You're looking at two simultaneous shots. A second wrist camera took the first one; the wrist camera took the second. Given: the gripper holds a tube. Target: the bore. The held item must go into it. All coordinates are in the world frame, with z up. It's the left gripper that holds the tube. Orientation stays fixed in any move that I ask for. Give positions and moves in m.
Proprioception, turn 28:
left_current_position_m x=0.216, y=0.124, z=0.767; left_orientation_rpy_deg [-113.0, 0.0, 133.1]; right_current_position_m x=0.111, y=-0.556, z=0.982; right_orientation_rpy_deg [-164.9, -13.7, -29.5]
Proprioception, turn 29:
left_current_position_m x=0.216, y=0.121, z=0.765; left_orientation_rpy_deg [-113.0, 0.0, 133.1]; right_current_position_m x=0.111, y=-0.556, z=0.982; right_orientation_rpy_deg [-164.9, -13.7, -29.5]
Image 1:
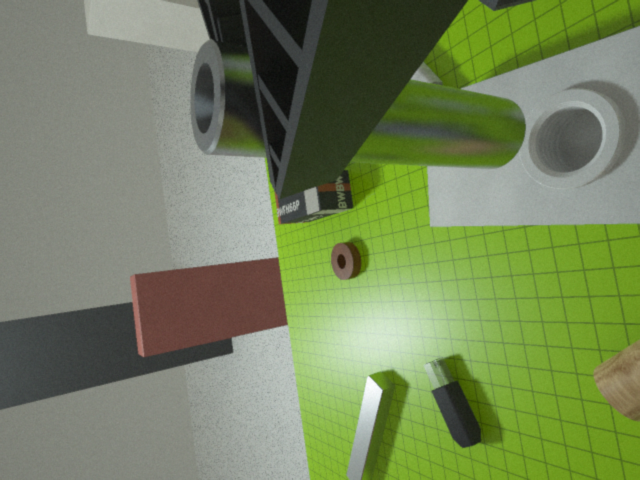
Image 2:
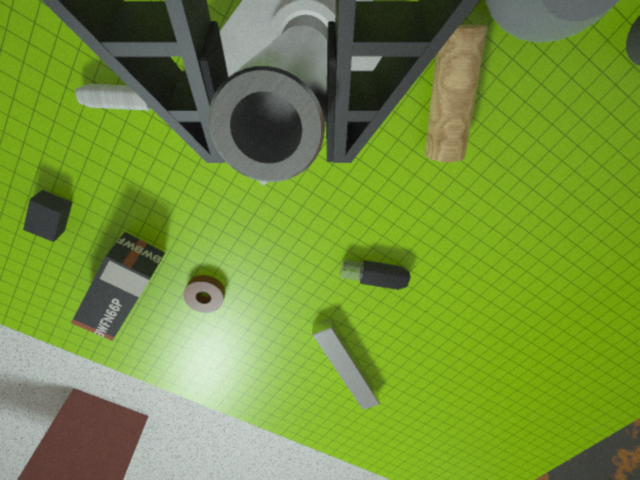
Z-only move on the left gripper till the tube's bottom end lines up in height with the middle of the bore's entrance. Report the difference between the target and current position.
x=0.000, y=0.000, z=-0.044
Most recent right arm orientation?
[-164.9, -13.7, -29.5]
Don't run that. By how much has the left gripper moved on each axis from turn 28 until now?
x=0.000, y=-0.003, z=-0.002
